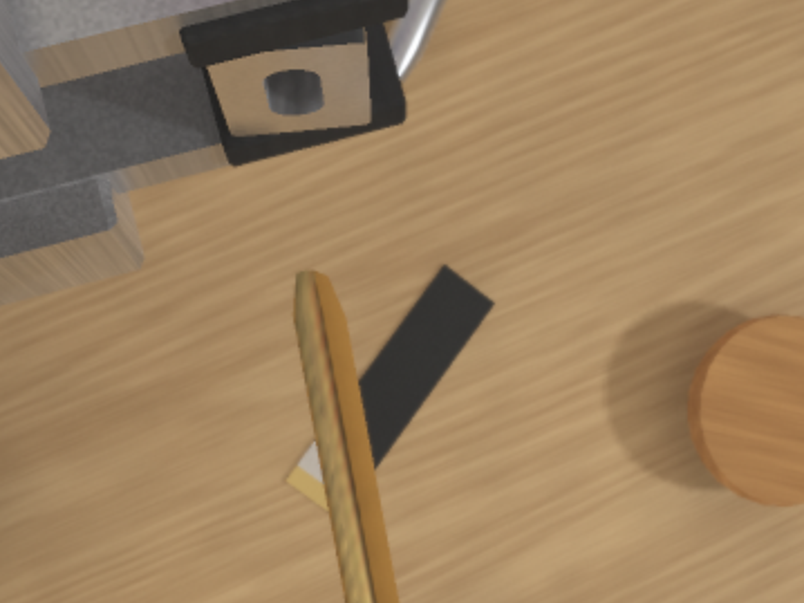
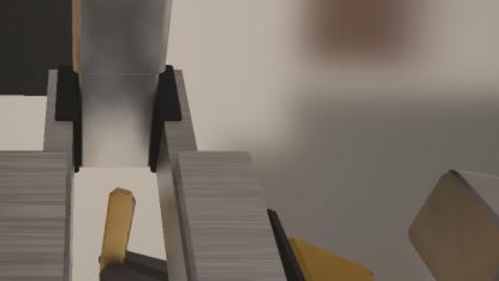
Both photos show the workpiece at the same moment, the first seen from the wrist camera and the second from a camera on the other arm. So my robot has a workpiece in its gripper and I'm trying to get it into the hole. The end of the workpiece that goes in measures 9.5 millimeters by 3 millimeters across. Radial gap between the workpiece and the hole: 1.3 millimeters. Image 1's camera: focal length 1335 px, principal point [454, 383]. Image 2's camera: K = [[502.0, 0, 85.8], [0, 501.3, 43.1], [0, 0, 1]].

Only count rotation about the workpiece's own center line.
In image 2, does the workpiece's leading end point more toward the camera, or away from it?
toward
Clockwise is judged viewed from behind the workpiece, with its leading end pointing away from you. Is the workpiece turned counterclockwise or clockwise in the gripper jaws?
counterclockwise
